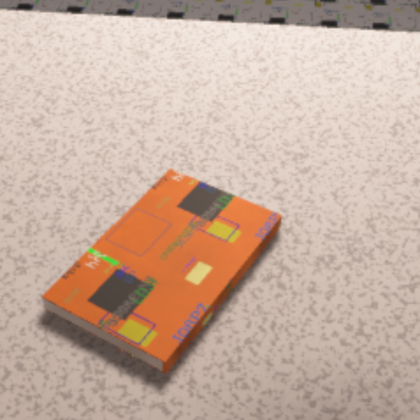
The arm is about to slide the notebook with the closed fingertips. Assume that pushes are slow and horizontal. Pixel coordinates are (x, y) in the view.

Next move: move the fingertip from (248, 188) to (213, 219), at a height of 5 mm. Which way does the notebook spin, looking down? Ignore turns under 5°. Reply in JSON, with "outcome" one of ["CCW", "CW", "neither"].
{"outcome": "neither"}
